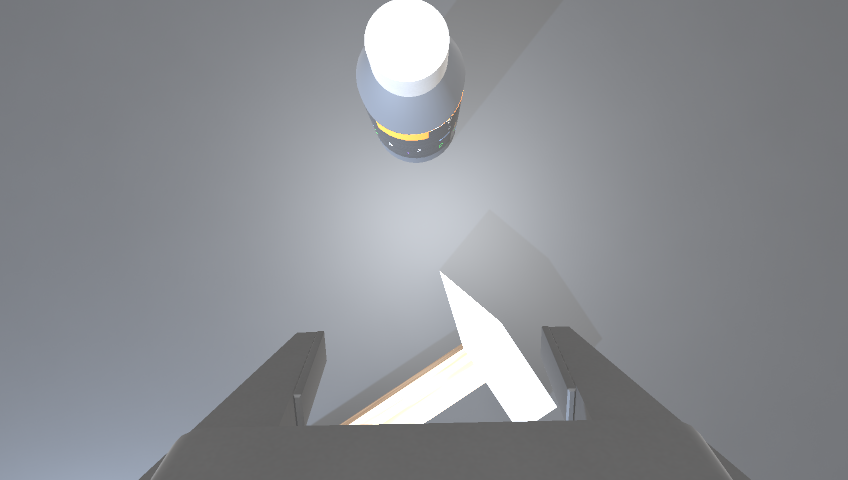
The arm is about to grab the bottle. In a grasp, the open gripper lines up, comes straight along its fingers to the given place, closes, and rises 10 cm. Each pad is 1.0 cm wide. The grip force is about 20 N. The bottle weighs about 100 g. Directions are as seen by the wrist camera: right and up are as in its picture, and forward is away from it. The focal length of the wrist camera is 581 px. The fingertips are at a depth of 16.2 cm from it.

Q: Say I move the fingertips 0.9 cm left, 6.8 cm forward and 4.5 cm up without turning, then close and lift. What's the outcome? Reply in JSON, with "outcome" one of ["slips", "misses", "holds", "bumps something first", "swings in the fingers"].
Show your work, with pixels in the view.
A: Open fingertips: (332, 200) and (484, 197)
Their height above the table: 7.7 cm
Way in: clear.
Between the pads: nothing. They close 2.7 cm to the side of it.
Answer: {"outcome": "misses"}

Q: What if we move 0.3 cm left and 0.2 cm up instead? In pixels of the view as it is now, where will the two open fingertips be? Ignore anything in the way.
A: (315, 336) and (530, 332)

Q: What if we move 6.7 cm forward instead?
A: (354, 314) and (506, 311)

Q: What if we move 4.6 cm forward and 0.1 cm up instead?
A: (347, 318) and (514, 314)

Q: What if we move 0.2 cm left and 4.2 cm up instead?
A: (319, 193) and (534, 188)
